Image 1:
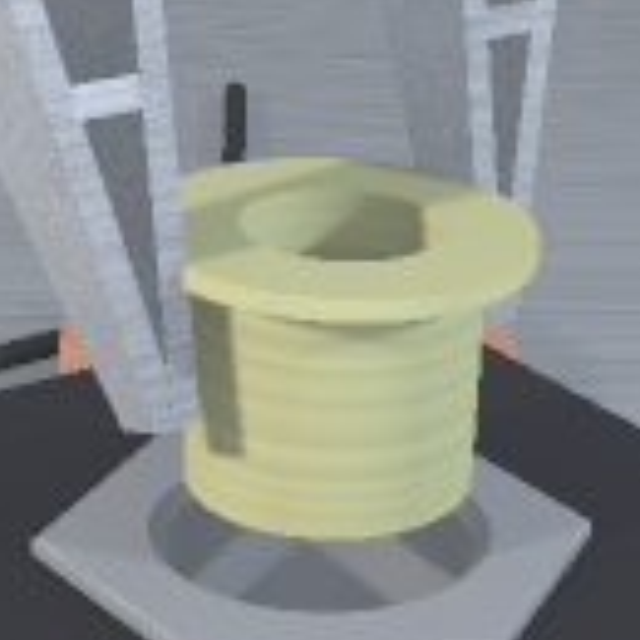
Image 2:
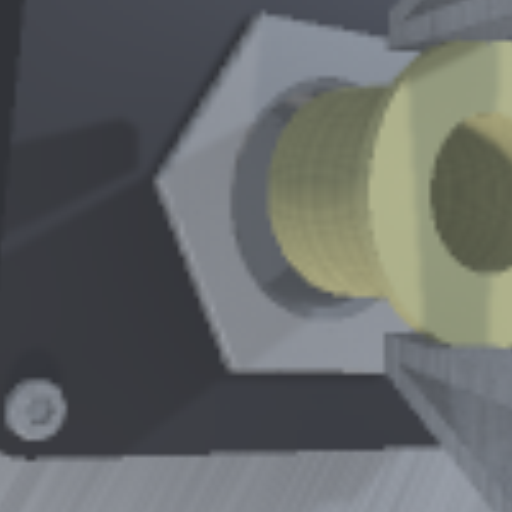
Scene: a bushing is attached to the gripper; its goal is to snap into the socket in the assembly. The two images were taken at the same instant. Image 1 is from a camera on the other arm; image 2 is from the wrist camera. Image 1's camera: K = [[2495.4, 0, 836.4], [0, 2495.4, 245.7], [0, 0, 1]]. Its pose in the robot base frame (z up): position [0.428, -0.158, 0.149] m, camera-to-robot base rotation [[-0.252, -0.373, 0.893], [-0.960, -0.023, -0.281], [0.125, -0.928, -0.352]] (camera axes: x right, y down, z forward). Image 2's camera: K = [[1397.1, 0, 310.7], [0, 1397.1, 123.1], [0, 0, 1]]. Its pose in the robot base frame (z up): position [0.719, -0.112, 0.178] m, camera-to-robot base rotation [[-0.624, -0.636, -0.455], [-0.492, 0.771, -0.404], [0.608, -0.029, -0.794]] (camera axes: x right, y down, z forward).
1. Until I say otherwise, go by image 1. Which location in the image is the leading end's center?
(329, 472)
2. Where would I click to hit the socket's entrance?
(322, 527)
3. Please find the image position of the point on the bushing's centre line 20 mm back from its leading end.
(340, 267)
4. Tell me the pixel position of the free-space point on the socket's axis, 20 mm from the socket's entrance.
(333, 324)
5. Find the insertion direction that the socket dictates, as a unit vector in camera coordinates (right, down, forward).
[-0.12, 0.93, 0.35]
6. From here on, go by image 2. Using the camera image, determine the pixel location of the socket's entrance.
(331, 198)
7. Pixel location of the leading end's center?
(352, 190)
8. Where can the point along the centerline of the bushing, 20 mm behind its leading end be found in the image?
(464, 192)
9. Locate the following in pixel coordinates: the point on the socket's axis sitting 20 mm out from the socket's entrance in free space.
(439, 201)
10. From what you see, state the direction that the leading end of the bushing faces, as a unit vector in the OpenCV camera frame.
[-0.60, 0.03, 0.80]
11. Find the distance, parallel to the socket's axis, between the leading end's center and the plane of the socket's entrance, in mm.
5 mm
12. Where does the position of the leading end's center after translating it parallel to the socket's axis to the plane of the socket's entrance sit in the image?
(327, 190)
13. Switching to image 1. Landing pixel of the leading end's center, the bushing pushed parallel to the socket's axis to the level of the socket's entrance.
(326, 521)
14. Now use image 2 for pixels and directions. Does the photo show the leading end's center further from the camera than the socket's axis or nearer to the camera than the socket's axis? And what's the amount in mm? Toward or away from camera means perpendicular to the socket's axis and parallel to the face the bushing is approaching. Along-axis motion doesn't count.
Nearer, 1 mm
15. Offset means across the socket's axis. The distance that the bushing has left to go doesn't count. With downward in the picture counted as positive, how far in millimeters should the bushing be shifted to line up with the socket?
+1 mm
